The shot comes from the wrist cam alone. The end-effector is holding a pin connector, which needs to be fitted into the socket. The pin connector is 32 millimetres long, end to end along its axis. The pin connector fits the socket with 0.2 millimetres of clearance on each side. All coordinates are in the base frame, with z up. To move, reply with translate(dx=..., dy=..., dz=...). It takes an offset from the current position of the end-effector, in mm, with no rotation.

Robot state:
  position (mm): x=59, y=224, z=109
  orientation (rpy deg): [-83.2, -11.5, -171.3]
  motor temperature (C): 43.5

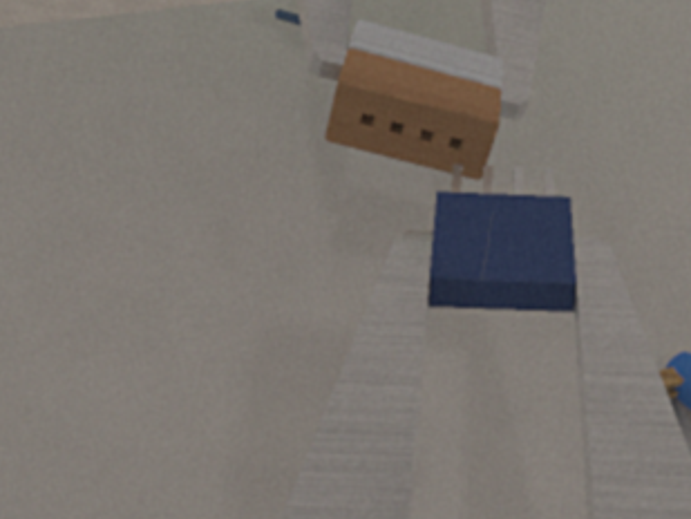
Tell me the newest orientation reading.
[-83.2, -11.5, -171.3]
